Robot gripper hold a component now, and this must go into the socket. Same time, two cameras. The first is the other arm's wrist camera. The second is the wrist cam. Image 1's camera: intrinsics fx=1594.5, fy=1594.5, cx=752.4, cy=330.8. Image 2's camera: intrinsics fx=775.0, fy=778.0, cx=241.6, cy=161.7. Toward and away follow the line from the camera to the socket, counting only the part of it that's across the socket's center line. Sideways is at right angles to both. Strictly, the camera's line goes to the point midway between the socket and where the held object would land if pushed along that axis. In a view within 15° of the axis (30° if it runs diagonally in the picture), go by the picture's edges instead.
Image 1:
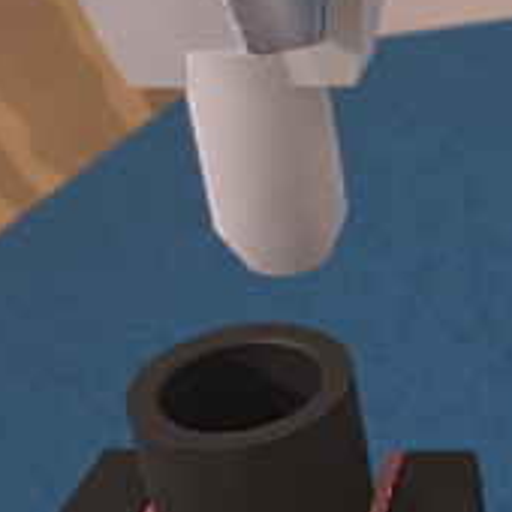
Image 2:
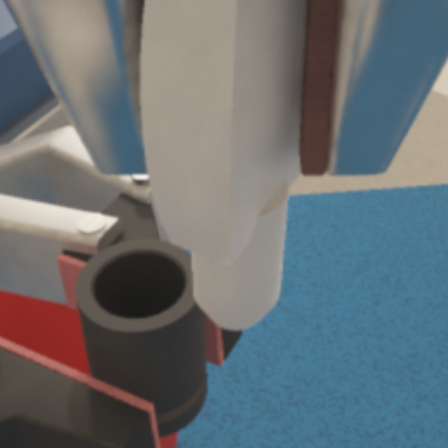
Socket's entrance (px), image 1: (240, 382)
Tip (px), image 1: (288, 255)
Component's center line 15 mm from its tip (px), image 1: (256, 81)
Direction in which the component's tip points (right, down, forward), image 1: [0.01, 0.85, 0.52]
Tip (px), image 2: (235, 308)
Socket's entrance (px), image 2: (139, 282)
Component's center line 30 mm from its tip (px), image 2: (243, 96)
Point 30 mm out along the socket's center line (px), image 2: (116, 81)
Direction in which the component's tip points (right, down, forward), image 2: [-0.03, 0.79, 0.61]
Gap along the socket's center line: 2.6 mm
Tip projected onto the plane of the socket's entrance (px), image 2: (235, 323)
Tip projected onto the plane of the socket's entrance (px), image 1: (293, 282)

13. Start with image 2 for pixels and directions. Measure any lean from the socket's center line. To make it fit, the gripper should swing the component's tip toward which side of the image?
Right

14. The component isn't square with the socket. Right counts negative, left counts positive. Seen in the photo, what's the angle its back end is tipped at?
-2°

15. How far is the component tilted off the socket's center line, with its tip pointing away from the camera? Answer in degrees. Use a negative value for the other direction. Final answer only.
+1

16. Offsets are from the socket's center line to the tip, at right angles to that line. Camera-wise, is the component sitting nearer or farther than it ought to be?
nearer

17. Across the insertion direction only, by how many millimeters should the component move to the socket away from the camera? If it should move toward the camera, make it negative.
+8.1 mm

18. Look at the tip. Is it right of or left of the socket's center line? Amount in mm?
Right, 11.7 mm

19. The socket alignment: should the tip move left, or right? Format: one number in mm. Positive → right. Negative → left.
-11.7
